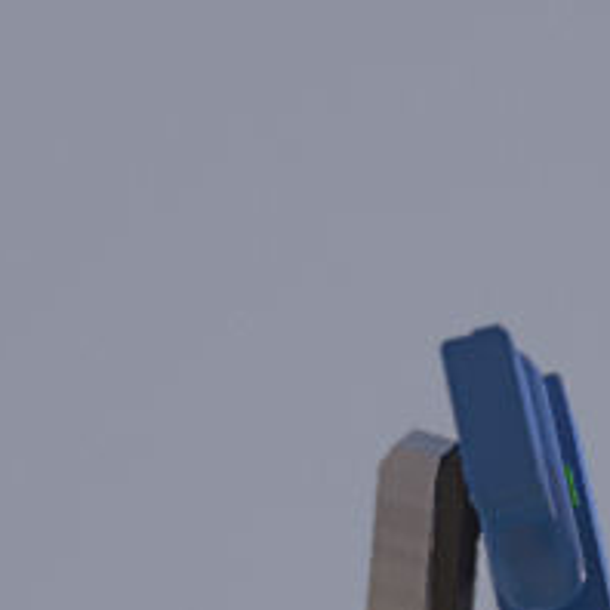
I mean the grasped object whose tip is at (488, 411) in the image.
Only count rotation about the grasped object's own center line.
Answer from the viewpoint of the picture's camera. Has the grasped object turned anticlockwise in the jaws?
yes
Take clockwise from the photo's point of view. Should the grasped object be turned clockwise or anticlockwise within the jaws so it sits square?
clockwise
